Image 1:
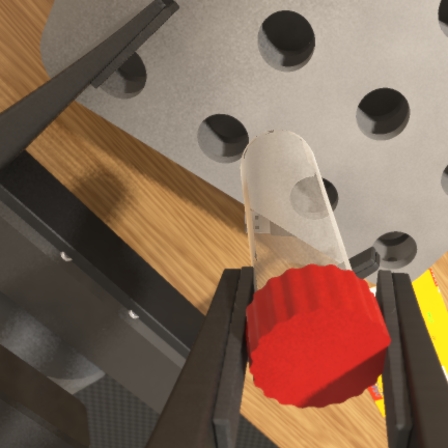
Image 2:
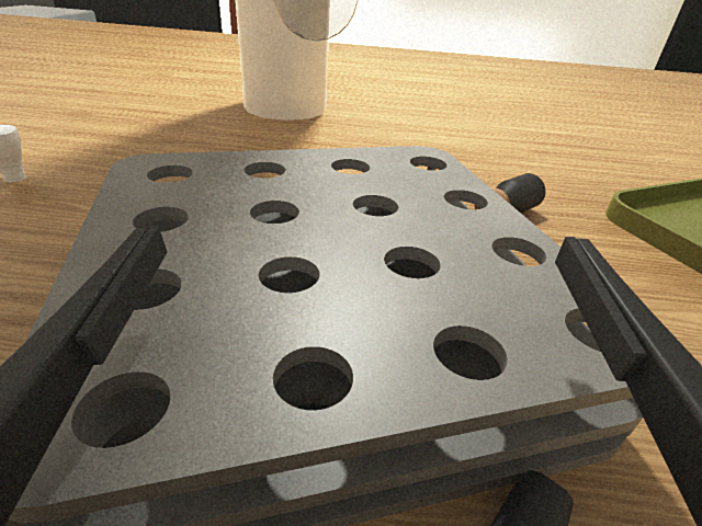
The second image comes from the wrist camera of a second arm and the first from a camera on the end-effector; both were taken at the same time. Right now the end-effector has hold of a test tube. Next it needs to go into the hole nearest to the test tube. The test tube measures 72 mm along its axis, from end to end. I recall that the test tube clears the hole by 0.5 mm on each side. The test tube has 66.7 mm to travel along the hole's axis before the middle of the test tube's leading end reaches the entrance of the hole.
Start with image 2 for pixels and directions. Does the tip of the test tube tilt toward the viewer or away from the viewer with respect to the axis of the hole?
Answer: toward

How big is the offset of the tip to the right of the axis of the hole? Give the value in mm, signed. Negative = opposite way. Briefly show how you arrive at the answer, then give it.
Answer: Tip at [309, 39], hole at [289, 273]
Gap along the axis ≈ 66.7 mm
Pushed straight in, it lands at [307, 283]
Its miss has a component of 18.2 px to the right
Scale that way ≈ 3.25 px/mm
Offset = 18.2 / 3.25 = 5.6 mm
=> 5.6

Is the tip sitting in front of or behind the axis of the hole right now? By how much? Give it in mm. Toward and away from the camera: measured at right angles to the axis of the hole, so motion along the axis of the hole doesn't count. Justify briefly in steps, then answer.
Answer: Image 2: tip at [309, 39], hole at [289, 273]
Image 1: tip at [274, 151], hole at [286, 42]
Let g be the gap along the axis, d the offset away from image 2's camera, and s the offset to the right in image 2
s ≈ 5.6 mm
In image 2 it looks 50.5 mm out along the axis: 0.8 g + 0.6 d - 0.02 s = 50.5
In image 1 it looks 24.8 mm out along the axis: 0.27 g - 0.82 d + 0.5 s = 24.8
Solving: g = 66.9 mm, d = -4.8 mm
=> in front, 4.8 mm

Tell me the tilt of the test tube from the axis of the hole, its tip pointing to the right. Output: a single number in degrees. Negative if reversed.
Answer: -8
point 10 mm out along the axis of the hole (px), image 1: [284, 51]
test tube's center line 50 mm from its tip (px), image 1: [302, 275]
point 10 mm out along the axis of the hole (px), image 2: [288, 247]
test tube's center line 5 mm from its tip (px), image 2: [312, 13]
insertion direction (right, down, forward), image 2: [-0.06, 0.82, 0.57]
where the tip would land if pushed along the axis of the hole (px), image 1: [288, 65]
